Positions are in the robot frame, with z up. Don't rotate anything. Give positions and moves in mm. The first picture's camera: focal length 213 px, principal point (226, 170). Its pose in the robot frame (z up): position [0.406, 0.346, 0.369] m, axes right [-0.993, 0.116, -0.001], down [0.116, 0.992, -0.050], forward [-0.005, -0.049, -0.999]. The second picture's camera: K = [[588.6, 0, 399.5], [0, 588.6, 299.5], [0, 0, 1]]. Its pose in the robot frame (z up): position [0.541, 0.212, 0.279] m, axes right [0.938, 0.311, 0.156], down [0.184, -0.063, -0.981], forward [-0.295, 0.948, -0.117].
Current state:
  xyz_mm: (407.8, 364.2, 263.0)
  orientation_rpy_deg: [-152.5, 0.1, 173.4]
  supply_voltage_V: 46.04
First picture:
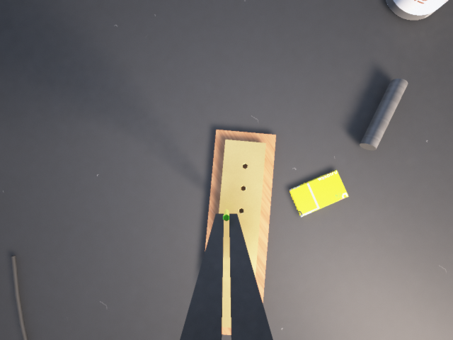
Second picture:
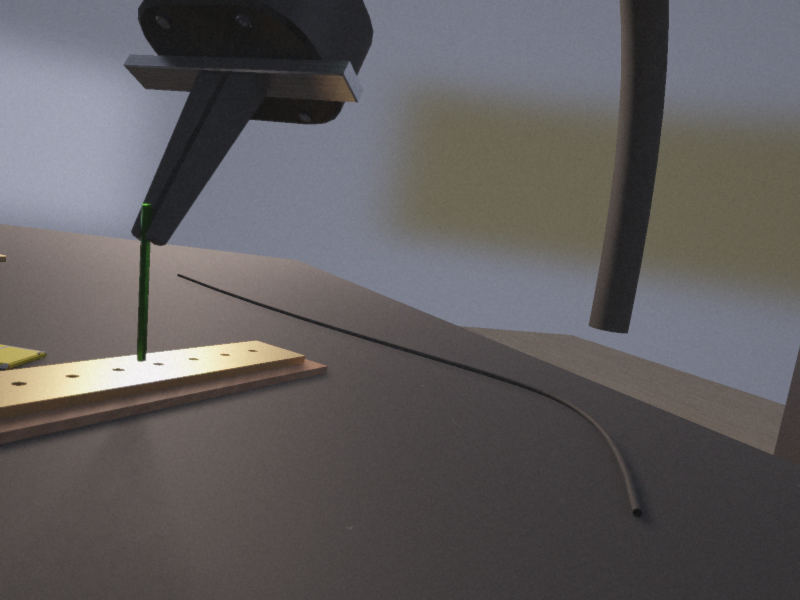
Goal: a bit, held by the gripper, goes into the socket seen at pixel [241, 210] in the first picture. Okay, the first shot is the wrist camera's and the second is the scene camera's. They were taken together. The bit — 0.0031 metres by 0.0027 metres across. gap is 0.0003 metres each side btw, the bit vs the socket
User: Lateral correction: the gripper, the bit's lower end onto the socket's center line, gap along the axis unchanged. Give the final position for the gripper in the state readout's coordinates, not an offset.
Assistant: (397.5, 365.8, 263.0)
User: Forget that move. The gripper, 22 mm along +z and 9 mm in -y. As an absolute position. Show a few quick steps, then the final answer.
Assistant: Now at (407.8, 364.2, 263.0)
Move by (0.0, -9.0, 22.0)
x: 407.8 + 0.0 = 407.8
y: 364.2 - 9.0 = 355.2
z: 263.0 + 22.0 = 285.0
Final answer: (407.8, 355.2, 285.0)
